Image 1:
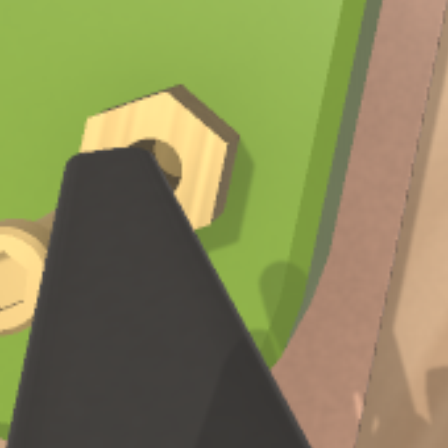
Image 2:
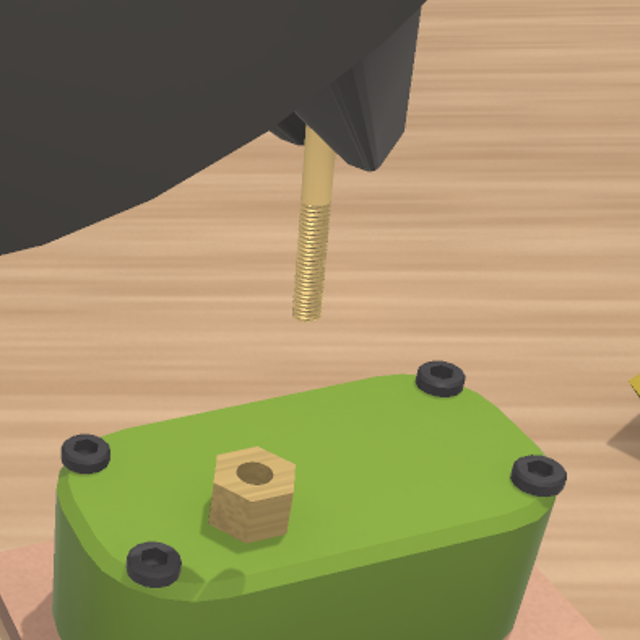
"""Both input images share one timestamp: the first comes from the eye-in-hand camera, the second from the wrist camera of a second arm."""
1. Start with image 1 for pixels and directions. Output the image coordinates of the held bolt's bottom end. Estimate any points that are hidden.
(135, 194)
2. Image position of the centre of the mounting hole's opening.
(148, 171)
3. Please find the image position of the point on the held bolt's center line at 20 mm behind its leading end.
(26, 263)
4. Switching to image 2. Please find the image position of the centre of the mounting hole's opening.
(254, 473)
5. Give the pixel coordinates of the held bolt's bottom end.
(306, 315)
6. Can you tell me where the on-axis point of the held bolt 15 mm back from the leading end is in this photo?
(317, 180)
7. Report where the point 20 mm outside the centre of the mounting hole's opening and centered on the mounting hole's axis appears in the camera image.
(276, 325)
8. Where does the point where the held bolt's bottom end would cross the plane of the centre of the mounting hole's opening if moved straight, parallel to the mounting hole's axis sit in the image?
(279, 484)
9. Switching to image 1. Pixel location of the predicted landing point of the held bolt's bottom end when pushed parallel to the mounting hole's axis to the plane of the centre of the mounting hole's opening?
(195, 152)
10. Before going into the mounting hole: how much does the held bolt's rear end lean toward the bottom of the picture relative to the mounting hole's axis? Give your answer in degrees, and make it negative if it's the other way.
2
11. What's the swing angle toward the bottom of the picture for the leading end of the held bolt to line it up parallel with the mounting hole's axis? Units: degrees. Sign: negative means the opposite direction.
2
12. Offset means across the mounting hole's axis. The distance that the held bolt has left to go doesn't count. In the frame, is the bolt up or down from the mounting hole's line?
It's up from the line in the frame.
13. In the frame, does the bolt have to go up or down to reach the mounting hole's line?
It has to go down in the frame.
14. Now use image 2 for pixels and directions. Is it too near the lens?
Yes
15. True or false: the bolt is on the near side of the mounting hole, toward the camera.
True
